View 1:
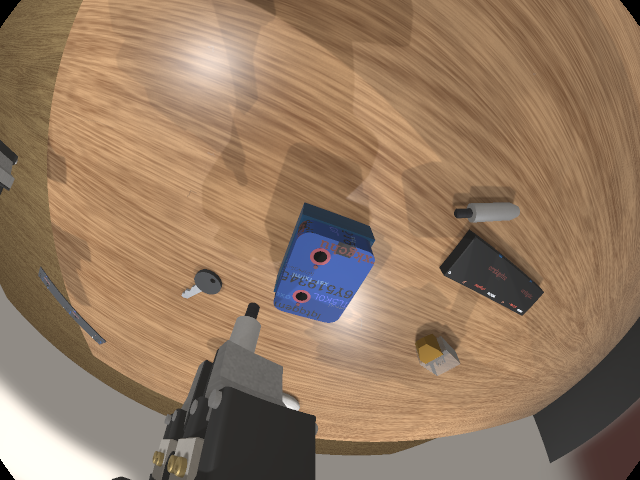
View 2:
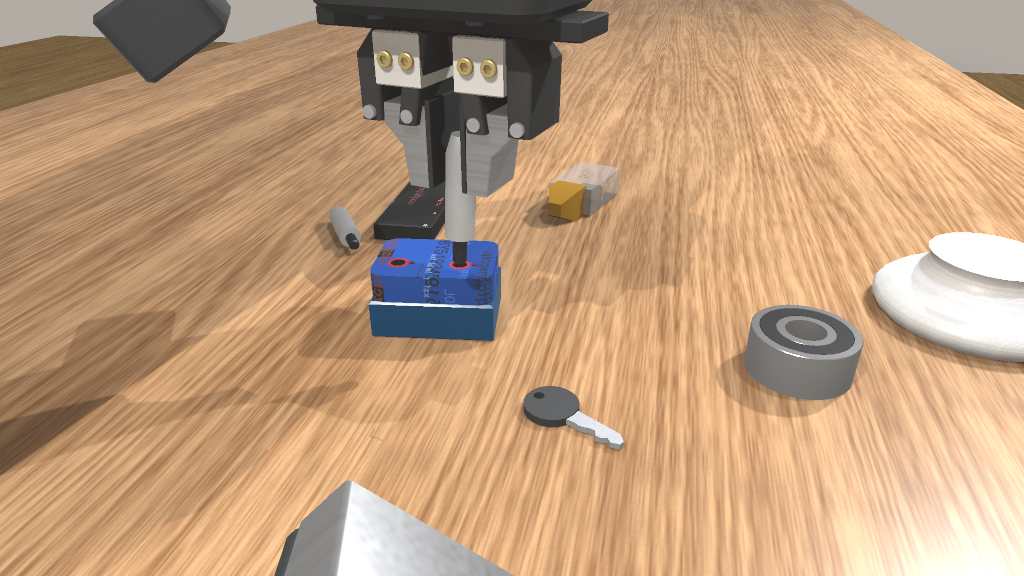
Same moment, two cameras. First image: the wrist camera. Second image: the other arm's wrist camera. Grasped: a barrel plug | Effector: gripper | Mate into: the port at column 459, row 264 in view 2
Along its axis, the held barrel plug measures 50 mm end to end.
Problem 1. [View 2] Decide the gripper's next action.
Tilt the barrel plug's back end 2.8° to the left, pivoting on its leading end. Shift the barrel plug 21.4 mm further from the camera. Then push it straight in.
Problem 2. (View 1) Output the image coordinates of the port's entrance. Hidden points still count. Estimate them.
(301, 296)
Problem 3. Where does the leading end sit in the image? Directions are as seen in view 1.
(254, 305)
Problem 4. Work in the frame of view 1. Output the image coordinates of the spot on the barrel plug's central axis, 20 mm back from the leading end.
(243, 340)
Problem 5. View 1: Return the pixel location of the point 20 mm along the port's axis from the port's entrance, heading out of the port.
(298, 327)
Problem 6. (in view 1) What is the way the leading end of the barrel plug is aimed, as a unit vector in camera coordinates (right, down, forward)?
[0.04, -0.55, 0.83]
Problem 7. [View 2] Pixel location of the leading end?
(459, 261)
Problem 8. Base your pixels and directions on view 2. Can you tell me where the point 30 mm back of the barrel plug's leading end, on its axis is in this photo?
(460, 187)
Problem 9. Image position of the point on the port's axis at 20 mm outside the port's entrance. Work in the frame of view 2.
(458, 219)
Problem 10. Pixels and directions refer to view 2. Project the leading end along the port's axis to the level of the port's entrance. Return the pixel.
(460, 288)
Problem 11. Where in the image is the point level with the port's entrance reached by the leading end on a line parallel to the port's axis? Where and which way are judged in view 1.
(259, 288)
